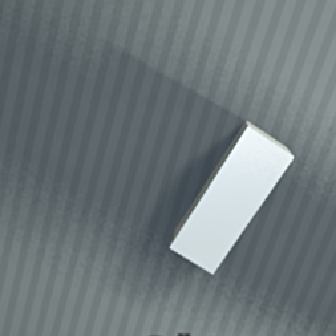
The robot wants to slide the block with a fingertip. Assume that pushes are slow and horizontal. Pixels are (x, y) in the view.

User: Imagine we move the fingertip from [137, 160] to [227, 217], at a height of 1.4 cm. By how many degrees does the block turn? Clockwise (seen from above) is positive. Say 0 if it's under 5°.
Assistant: -43
